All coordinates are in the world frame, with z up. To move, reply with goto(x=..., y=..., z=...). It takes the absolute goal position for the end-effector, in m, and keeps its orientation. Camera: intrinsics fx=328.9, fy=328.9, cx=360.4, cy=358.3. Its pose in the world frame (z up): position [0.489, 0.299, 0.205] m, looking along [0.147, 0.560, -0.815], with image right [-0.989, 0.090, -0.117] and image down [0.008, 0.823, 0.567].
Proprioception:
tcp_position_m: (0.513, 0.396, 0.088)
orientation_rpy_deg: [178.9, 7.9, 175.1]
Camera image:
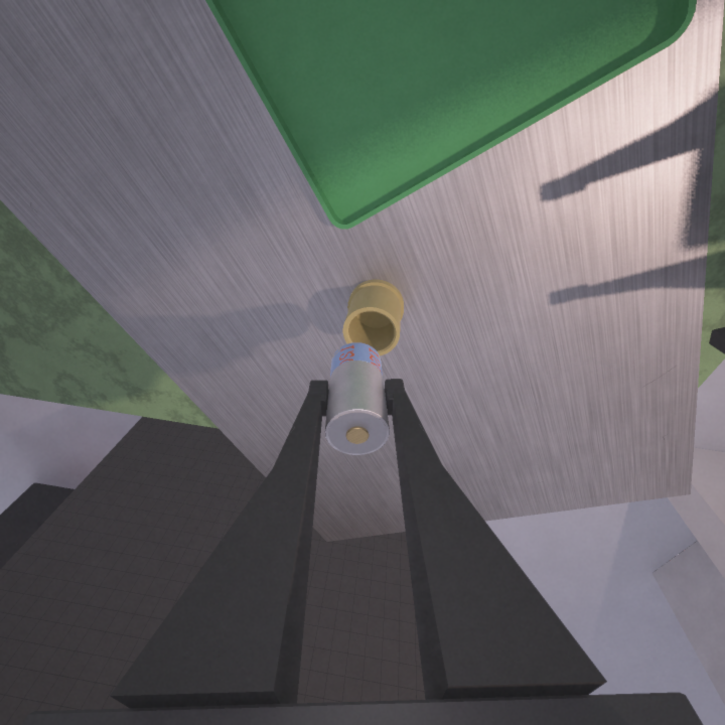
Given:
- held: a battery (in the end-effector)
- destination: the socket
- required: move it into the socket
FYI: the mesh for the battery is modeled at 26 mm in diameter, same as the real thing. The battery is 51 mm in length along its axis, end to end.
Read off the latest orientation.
[178.9, 7.9, 175.1]
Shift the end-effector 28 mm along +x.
goto(x=0.541, y=0.396, z=0.088)
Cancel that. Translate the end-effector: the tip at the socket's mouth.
goto(x=0.508, y=0.394, z=0.060)
